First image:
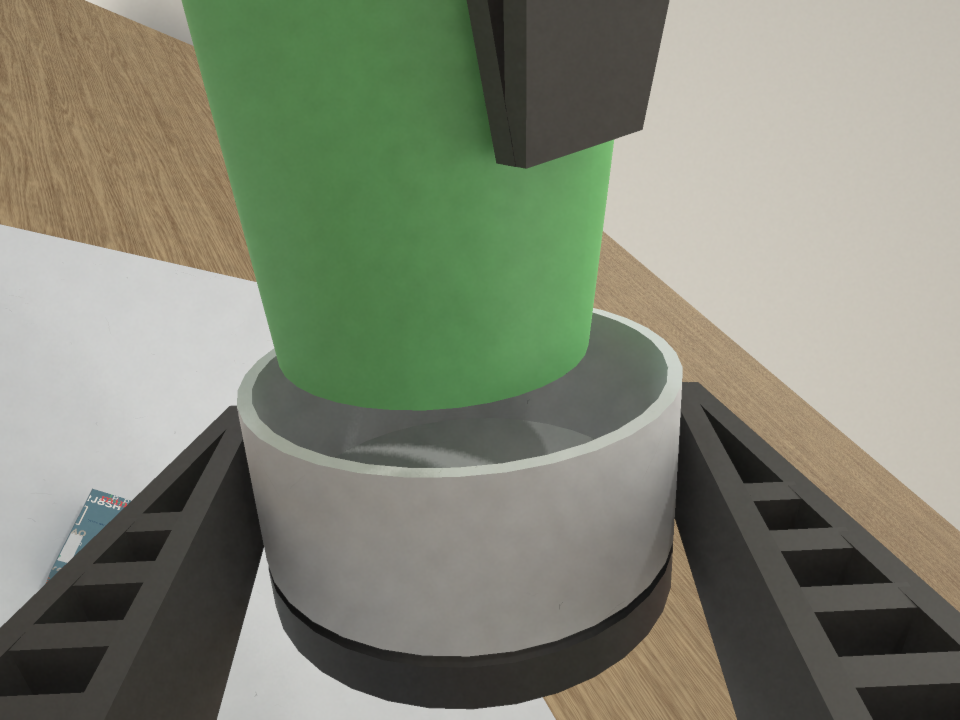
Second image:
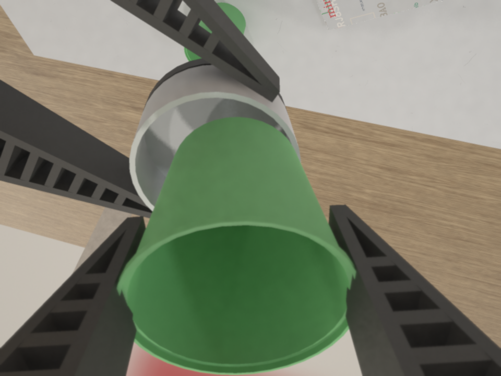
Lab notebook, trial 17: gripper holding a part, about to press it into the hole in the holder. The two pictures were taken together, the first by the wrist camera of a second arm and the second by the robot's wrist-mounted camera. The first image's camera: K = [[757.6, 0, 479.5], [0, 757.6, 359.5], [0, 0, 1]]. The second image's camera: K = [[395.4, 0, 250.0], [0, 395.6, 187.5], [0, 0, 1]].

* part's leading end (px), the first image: (434, 339)
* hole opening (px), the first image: (459, 363)
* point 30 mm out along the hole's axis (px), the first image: (446, 160)
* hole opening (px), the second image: (216, 172)
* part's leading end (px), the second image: (236, 174)
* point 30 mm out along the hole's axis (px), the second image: (216, 224)
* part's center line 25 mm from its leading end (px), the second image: (237, 217)
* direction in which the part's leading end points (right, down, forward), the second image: [-0.05, -0.60, 0.80]
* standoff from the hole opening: 1.7 mm
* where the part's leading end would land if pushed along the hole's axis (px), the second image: (236, 171)
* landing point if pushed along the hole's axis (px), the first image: (435, 349)

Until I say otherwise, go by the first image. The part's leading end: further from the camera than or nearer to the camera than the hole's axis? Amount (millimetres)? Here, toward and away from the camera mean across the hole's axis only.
6.5 mm further

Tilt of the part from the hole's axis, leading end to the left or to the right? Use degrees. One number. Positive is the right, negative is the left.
-1

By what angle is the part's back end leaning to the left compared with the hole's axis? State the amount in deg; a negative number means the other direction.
-1

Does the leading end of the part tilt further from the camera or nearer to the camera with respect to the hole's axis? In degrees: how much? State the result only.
1° further

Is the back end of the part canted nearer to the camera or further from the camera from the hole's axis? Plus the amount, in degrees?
1° nearer

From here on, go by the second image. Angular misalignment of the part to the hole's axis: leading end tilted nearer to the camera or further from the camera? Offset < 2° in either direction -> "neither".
neither
